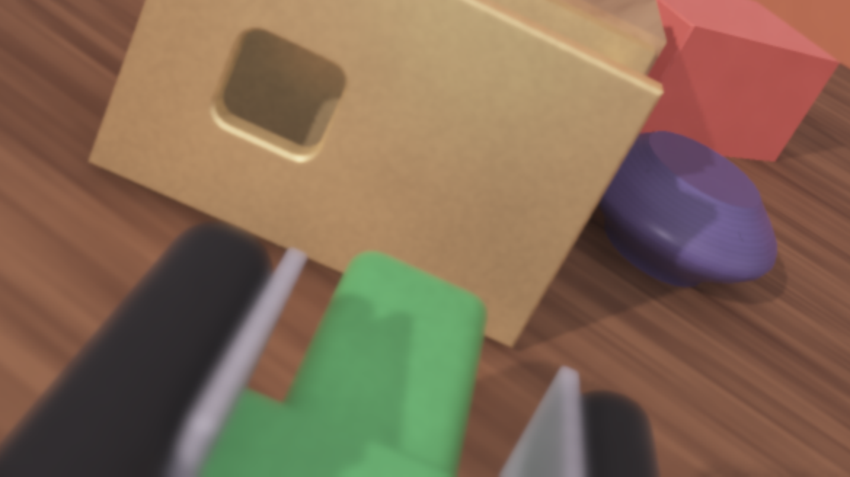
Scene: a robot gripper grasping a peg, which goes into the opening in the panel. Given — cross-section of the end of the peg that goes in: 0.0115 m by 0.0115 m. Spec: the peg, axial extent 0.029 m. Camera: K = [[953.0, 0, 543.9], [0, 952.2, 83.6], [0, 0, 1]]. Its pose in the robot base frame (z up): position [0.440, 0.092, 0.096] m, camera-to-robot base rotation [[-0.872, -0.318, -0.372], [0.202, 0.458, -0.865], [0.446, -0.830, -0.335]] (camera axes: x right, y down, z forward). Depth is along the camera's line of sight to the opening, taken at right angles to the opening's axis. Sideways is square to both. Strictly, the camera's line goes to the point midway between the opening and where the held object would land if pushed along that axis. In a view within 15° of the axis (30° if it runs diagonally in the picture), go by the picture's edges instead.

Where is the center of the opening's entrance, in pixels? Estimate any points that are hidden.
x=278, y=96
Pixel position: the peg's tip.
x=399, y=329
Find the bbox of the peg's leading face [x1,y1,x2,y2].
[305, 242, 496, 410]
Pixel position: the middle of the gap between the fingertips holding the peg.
x=363, y=452
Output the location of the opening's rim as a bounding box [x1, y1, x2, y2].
[207, 24, 351, 164]
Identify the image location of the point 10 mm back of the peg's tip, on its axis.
x=369, y=416
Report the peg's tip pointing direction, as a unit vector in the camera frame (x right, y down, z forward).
[0.06, -0.36, 0.93]
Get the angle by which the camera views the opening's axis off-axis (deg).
28°
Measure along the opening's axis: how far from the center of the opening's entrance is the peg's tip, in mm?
29 mm
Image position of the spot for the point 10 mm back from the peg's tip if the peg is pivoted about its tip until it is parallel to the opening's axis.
x=372, y=416
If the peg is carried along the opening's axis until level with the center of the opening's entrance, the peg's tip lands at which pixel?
x=448, y=166
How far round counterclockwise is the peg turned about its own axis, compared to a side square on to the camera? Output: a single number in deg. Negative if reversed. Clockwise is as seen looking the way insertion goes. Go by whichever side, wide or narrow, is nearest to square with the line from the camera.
-8
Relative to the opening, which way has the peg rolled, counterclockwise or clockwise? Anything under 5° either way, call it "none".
none
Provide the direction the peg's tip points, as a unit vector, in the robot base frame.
[-0.28, -0.96, 0.01]
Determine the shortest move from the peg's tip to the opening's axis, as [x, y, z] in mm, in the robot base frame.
[18.5, -5.2, -0.8]
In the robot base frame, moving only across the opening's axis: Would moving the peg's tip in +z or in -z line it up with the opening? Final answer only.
-z
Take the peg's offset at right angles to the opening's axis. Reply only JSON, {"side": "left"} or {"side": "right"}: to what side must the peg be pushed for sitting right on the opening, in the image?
{"side": "left"}
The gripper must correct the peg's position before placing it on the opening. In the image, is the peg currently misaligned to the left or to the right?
To the right
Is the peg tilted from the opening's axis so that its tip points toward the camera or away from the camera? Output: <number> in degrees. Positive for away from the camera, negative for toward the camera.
-1
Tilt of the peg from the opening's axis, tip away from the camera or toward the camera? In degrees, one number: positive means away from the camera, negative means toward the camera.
-1
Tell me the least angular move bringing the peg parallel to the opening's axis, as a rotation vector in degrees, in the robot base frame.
[1, 0, 1]
